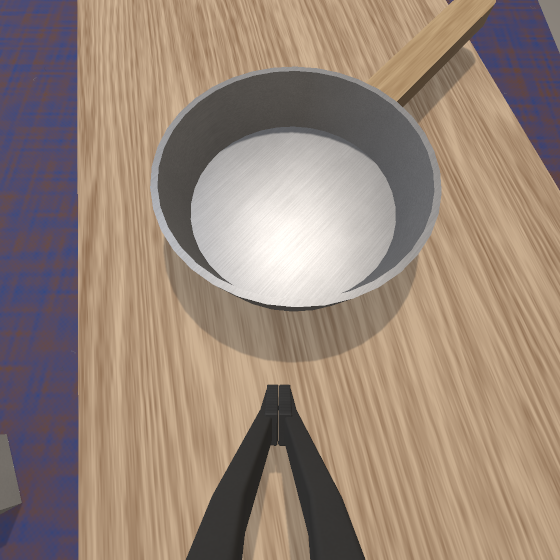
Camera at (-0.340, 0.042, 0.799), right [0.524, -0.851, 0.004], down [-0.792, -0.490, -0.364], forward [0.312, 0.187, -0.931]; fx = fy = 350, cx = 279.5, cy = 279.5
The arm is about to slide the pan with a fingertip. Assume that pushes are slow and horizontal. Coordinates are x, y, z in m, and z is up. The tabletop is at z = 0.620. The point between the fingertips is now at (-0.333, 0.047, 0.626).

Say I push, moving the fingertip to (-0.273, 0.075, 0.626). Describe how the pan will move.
It slides along with almost no turn.

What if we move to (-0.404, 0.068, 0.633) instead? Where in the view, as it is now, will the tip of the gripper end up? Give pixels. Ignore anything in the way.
(139, 525)
